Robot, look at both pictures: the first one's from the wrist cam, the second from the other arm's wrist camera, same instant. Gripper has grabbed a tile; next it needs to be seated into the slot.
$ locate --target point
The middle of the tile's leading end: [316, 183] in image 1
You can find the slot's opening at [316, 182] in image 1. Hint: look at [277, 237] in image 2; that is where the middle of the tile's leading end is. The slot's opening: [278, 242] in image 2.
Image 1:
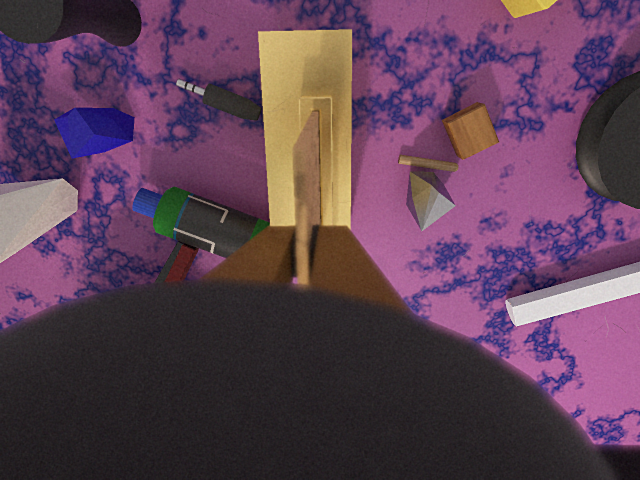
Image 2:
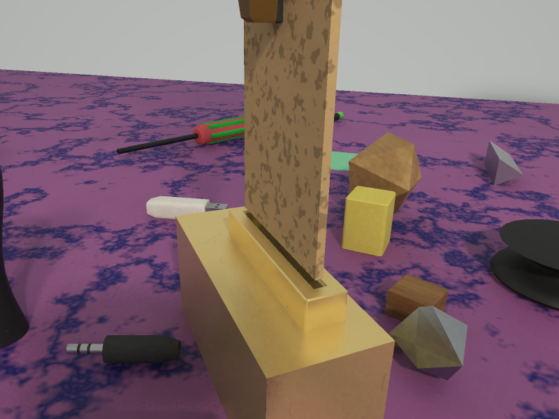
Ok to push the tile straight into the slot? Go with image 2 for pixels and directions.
Yes. It's lined up and straight, so guide it straight in.
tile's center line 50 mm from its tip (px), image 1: [310, 227]
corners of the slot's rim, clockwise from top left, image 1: [311, 110], [319, 110], [321, 245], [314, 245]
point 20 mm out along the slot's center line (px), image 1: [314, 196]
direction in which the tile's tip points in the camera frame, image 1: [0.03, -0.36, 0.93]
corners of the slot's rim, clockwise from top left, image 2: [244, 211], [251, 210], [324, 285], [314, 287]
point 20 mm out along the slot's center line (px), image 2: [279, 179]
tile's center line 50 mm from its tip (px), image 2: [282, 62]
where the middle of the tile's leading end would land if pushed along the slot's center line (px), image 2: [277, 242]
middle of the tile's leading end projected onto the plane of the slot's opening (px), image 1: [316, 182]

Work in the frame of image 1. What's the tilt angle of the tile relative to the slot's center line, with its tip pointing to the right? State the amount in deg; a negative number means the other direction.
0
